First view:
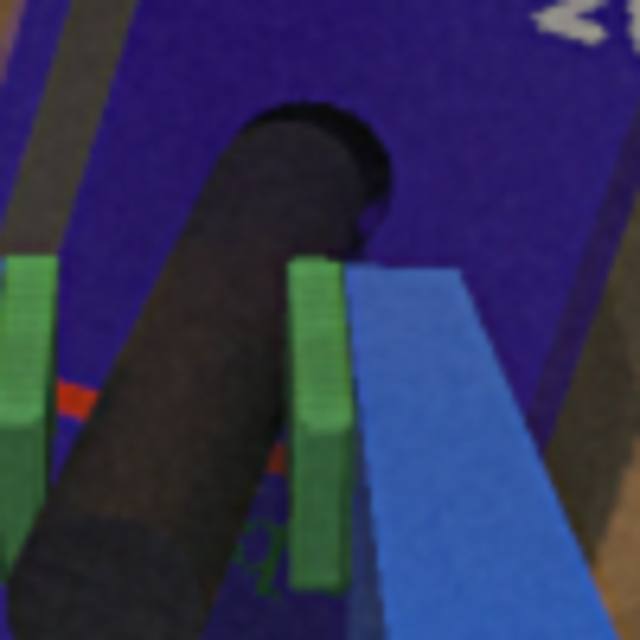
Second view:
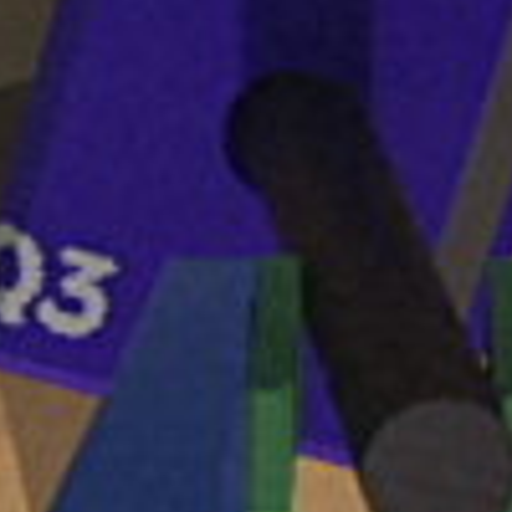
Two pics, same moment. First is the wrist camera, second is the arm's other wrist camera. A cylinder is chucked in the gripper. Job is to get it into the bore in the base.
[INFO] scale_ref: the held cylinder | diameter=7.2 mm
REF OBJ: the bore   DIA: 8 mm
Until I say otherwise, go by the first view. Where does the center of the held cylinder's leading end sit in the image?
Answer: [286, 196]
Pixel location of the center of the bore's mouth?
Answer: [306, 183]
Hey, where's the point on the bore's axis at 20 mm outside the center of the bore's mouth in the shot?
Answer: [317, 345]
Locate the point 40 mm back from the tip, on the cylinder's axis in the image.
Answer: [133, 541]
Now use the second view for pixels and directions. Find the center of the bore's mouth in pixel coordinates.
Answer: [291, 137]
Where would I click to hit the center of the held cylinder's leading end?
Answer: [307, 135]
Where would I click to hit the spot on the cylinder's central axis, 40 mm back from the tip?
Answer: [419, 420]
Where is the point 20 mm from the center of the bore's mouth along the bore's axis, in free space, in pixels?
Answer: [278, 260]
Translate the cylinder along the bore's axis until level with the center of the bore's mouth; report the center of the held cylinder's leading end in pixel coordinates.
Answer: [307, 131]
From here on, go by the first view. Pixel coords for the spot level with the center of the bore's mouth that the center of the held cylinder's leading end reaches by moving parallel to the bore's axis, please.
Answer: [285, 191]
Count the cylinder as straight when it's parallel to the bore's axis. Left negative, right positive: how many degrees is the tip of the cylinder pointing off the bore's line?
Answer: 9°
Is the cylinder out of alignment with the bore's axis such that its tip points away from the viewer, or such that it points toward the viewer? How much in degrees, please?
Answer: Away, 1°
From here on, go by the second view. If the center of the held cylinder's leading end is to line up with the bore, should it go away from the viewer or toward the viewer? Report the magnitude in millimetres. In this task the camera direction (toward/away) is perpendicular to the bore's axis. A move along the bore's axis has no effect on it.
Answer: 0 mm
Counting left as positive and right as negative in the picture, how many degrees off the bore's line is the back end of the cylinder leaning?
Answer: -9°
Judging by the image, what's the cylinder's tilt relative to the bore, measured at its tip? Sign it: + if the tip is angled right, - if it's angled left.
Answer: -9°
